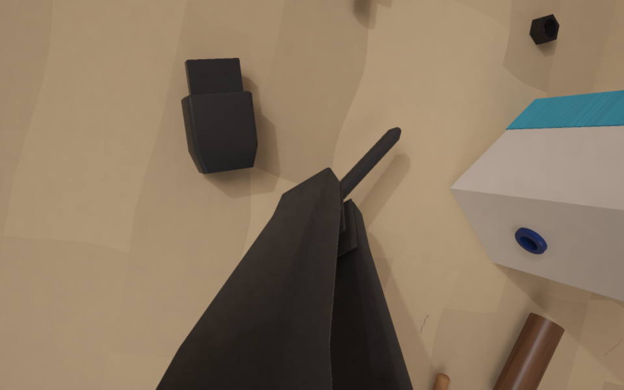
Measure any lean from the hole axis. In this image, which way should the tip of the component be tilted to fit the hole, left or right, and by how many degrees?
Right, 5 degrees
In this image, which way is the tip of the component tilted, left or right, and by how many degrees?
Left, 5 degrees
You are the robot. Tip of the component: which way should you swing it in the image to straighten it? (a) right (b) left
a
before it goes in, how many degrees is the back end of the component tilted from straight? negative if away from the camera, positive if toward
+5°
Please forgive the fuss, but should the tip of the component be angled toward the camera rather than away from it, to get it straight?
Yes
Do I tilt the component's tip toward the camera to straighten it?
Yes.
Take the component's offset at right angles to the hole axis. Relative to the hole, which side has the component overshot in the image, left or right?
Left
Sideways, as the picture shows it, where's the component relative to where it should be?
Too far left
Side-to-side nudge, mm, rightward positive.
53.7 mm
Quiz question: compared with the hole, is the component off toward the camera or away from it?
Toward it
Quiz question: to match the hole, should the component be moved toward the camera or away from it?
Away from it
